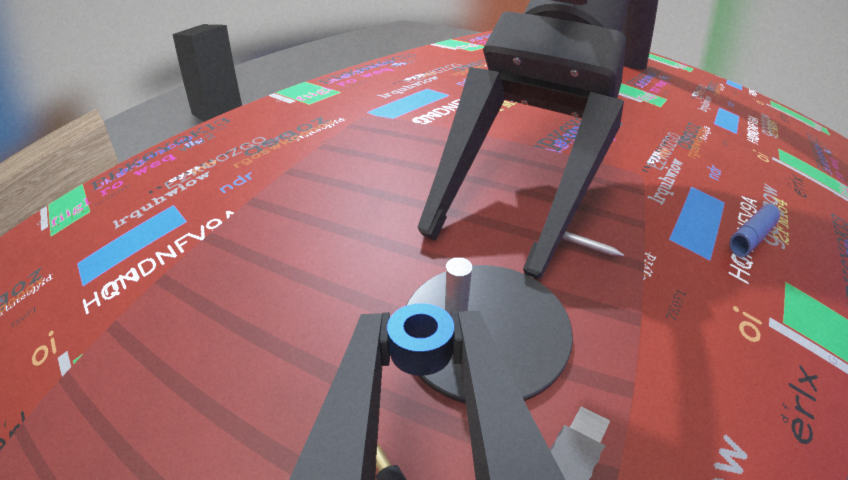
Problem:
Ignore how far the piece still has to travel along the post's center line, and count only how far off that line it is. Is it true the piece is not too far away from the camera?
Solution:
Yes
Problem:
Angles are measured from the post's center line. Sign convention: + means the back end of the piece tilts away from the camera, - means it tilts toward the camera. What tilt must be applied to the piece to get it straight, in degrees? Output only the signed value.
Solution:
-6
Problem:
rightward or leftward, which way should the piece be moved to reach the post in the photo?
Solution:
rightward
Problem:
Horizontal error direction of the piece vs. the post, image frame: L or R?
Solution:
L
